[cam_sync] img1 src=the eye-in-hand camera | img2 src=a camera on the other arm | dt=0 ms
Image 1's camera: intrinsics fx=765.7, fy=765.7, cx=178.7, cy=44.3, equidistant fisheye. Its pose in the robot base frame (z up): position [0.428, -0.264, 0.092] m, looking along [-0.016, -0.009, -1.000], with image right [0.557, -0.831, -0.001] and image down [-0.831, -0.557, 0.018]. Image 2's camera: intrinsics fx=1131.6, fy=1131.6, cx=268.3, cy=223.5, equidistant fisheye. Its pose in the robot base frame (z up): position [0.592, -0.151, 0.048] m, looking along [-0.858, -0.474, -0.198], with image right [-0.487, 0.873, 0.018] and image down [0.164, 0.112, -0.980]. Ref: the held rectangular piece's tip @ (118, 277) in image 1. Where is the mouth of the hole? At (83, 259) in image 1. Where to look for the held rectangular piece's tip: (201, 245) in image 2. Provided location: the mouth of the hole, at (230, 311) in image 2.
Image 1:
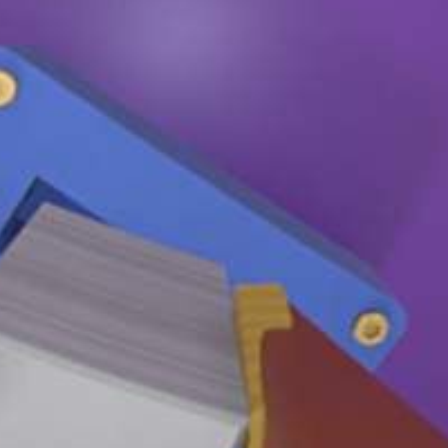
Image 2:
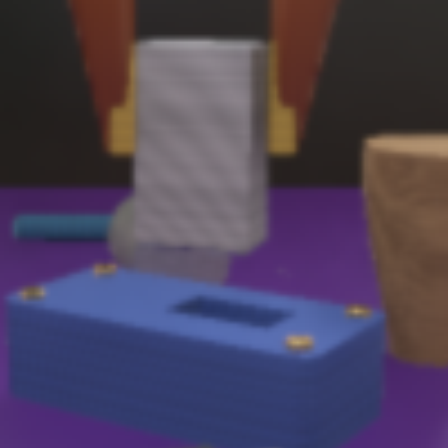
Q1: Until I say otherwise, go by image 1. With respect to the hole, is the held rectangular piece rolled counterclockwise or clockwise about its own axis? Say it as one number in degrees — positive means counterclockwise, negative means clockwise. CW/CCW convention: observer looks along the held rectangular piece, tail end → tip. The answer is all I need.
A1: 14
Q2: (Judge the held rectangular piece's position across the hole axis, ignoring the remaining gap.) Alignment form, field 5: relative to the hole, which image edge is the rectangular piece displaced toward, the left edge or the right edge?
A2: Right edge
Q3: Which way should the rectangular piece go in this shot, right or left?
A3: It should go left.
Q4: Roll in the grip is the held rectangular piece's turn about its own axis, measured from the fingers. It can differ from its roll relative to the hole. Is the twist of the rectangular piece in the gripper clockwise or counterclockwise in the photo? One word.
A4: clockwise
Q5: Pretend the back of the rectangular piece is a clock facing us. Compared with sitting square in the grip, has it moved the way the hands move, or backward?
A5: It has moved the way the hands move, 20°.
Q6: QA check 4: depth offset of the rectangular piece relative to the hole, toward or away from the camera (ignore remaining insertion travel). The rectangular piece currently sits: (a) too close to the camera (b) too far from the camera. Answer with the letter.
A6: a
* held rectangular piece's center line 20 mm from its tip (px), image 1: (103, 336)
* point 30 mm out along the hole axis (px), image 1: (50, 335)
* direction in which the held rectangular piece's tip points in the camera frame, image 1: [0.00, -0.02, 1.00]
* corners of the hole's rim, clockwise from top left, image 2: (163, 310), (198, 296), (298, 312), (266, 328)
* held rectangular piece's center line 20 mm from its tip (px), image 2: (201, 150)
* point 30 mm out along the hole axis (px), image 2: (232, 173)
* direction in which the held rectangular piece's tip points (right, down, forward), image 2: [-0.02, 0.98, 0.20]
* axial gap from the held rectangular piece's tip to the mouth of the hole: 15.2 mm
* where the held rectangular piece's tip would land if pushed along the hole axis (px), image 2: (200, 314)
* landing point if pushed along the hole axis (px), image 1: (126, 245)
